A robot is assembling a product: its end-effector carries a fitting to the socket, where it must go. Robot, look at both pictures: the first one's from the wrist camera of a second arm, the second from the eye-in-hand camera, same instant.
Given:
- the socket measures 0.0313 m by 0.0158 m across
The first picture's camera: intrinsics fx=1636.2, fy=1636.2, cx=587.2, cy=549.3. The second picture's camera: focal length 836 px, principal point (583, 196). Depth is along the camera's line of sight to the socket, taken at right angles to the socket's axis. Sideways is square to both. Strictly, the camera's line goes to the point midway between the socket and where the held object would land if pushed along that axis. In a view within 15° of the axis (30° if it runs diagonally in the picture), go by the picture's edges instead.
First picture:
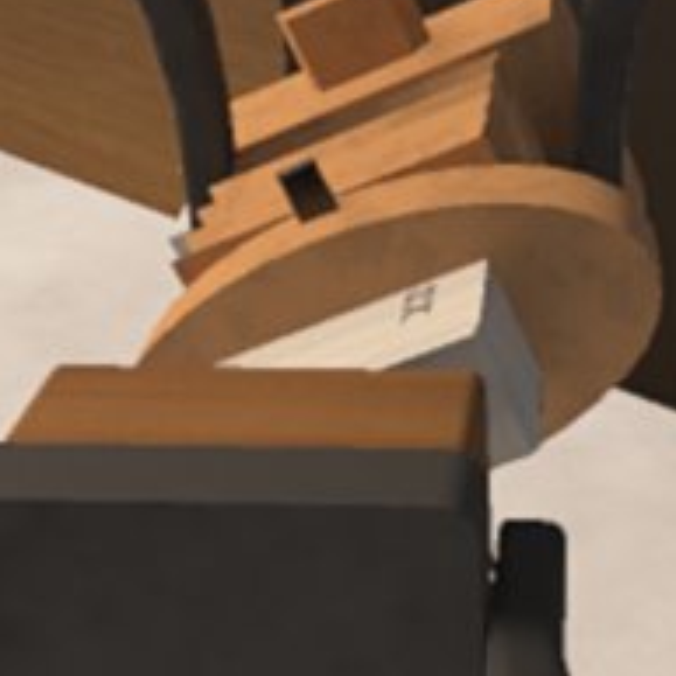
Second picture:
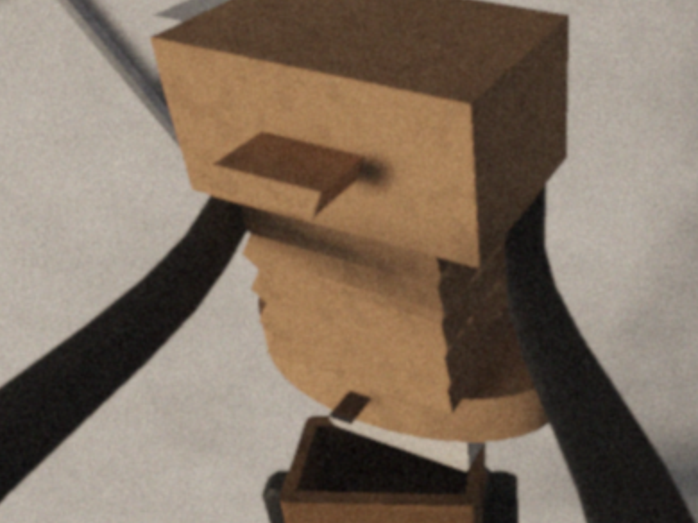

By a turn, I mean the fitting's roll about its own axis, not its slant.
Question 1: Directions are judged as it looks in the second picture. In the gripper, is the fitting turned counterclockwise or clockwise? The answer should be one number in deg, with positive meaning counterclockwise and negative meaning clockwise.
-22

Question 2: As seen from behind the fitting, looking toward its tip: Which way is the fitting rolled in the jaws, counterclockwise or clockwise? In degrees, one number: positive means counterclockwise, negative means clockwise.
-22

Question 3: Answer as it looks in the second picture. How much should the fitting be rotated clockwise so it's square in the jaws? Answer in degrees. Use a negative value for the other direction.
-22
